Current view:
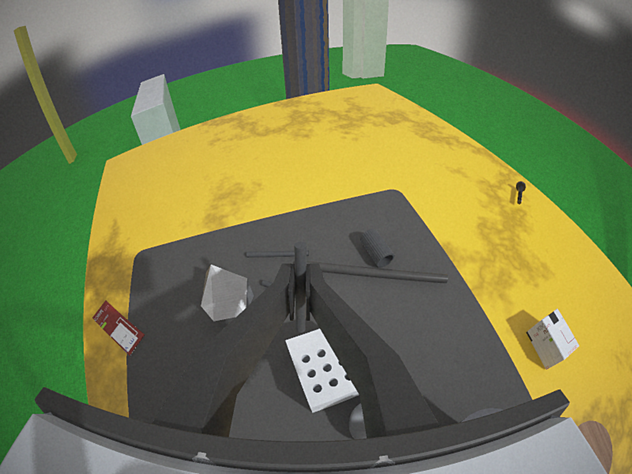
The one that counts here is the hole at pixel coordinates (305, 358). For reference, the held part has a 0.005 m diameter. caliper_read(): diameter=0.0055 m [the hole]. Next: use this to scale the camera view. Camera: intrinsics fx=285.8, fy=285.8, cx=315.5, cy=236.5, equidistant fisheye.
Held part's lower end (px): (300, 328)
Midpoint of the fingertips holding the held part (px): (300, 277)
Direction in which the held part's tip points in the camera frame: [-0.03, 0.83, 0.56]
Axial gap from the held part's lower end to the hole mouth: 28.3 mm
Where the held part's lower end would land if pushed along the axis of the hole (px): (304, 346)
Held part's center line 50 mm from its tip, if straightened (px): (290, 278)

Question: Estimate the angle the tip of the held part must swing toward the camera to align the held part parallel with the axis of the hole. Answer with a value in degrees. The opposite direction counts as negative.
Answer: -14

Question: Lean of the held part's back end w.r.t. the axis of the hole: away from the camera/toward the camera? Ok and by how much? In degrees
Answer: Away, 14°

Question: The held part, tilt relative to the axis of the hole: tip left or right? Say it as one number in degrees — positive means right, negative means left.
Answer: -7

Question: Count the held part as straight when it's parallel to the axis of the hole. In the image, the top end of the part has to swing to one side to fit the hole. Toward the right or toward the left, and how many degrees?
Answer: Toward the left, 7°

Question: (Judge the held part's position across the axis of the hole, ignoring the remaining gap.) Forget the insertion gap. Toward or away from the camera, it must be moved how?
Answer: Toward the camera

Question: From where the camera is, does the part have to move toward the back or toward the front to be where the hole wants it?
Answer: front
